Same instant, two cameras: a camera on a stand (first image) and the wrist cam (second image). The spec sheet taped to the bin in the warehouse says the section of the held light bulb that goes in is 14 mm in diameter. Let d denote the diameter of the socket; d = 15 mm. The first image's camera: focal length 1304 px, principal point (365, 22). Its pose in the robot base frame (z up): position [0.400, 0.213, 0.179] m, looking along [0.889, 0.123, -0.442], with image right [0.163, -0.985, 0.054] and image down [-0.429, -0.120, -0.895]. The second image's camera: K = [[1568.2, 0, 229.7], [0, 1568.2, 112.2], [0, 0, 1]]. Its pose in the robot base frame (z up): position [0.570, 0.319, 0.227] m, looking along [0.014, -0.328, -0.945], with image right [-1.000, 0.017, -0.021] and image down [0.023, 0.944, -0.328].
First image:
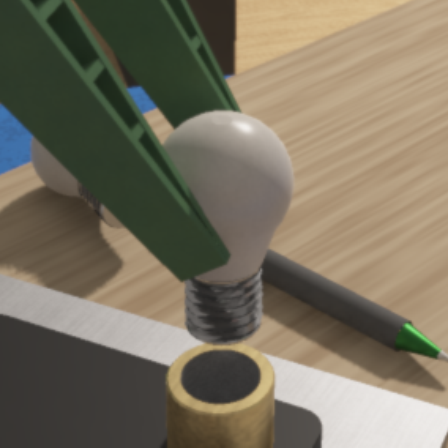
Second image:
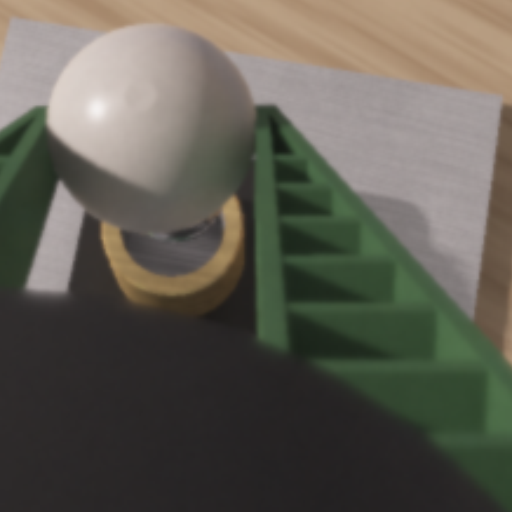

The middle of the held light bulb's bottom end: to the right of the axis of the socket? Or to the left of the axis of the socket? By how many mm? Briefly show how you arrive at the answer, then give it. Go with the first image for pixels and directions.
Lower end at (223, 323), socket at (220, 376)
Gap along the axis ≈ 13.3 mm
Pushed straight in, it lands at (223, 380)
Its miss has a component of 2.5 px to the right
Scale that way ≈ 5.44 px/mm
Offset = 2.5 / 5.44 = 0.5 mm
Answer: right, 0.5 mm

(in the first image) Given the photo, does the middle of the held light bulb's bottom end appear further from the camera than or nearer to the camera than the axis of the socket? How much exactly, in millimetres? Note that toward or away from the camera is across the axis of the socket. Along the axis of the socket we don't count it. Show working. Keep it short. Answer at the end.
The first image: lower end at (223, 323), socket at (220, 376)
The second image: lower end at (175, 193), socket at (172, 225)
Let g be the gap along the axis, d the offset away from the first image's camera, and s the offset to the right in the first image
s ≈ 0.5 mm
In the first image it looks 9.1 mm out along the axis: 0.75 g + 0.66 d = 9.1
In the second image it looks 1.3 mm across the axis (right is positive): -1.0 d - 0.06 s = 1.3
Solving: g = 13.3 mm, d = -1.3 mm
Answer: nearer, 1.3 mm

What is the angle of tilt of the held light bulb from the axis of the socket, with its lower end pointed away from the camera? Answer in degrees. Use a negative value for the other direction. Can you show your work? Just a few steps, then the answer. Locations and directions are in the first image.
If it were straight, the held light bulb would be seen about 51° from end-on
It's seen about 53° from end-on
Its top leans 53 - 51 = 2° further from the camera, so its lower end points nearer to the camera
Answer: -2
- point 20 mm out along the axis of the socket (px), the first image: (221, 289)
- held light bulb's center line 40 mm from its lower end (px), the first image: (222, 127)
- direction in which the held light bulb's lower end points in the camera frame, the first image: [-0.04, 0.91, 0.41]
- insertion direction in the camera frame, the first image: [-0.05, 0.90, 0.44]
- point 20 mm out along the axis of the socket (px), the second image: (163, 185)
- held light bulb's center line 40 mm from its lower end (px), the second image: (142, 99)
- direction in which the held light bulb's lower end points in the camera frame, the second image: [0.06, 0.31, 0.95]
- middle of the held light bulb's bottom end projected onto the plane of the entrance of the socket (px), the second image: (180, 219)

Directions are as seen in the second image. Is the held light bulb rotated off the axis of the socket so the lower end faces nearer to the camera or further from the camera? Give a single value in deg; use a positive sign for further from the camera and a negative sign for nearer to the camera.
1
